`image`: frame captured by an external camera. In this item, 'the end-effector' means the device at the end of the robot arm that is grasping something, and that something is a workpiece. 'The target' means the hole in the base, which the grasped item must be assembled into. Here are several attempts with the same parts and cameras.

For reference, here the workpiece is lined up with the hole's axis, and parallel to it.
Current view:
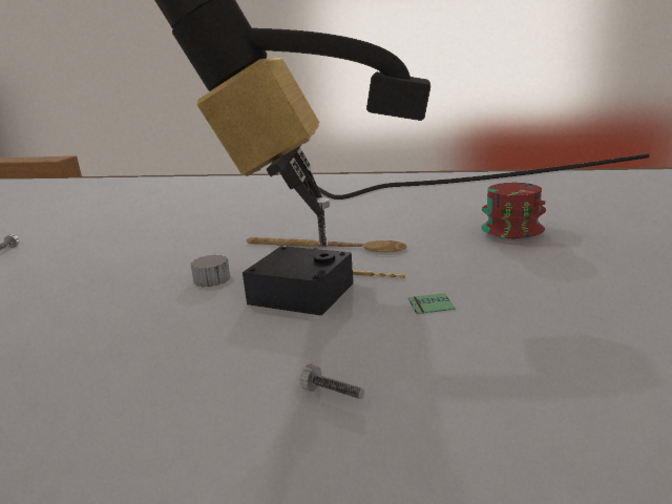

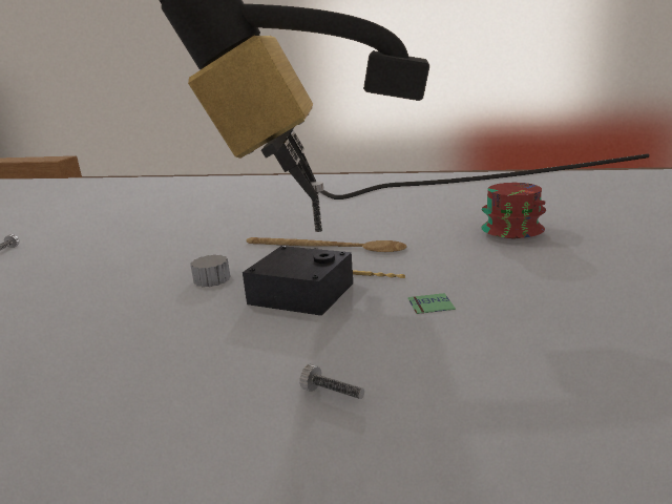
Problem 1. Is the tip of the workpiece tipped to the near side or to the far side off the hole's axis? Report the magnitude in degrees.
near side, 3°
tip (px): [318, 231]
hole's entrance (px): [324, 255]

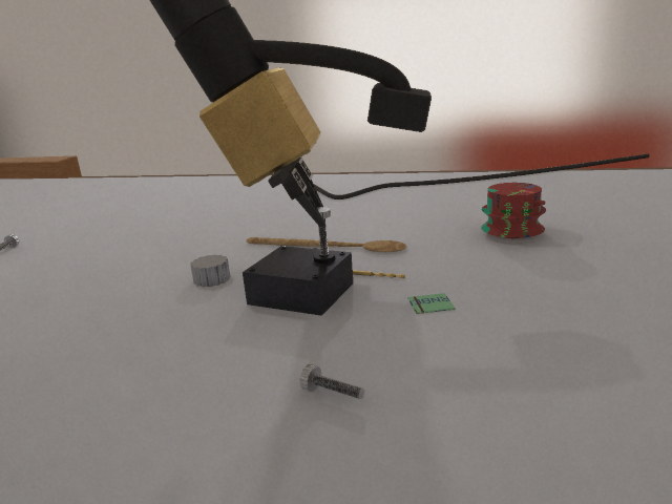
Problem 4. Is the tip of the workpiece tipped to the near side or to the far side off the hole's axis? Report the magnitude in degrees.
0°
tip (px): [324, 254]
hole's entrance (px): [324, 255]
